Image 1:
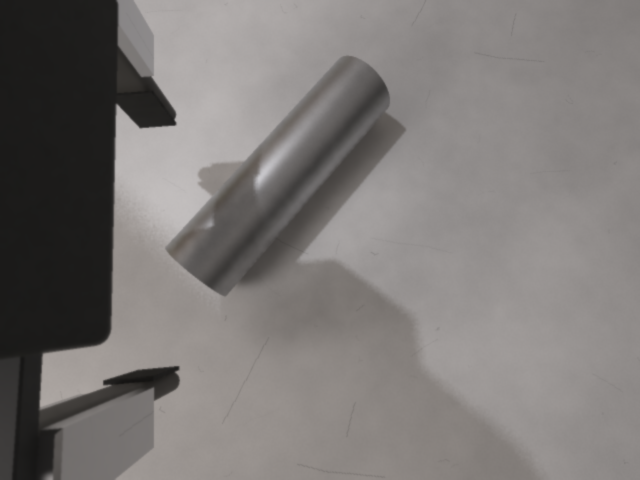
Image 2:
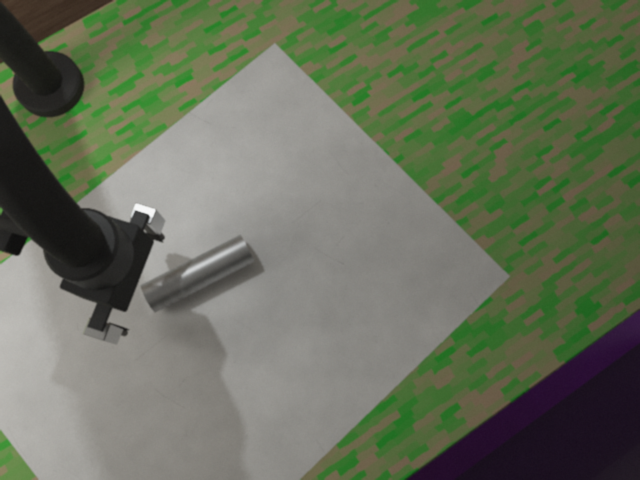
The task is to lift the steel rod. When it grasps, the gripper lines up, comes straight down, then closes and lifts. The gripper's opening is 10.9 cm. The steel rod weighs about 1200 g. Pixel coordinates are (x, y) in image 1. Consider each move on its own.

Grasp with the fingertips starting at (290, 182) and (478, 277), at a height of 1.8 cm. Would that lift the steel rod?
No.

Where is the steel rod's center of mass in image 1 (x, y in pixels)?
(283, 173)

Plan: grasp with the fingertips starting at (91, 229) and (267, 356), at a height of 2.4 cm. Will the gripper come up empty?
Yes
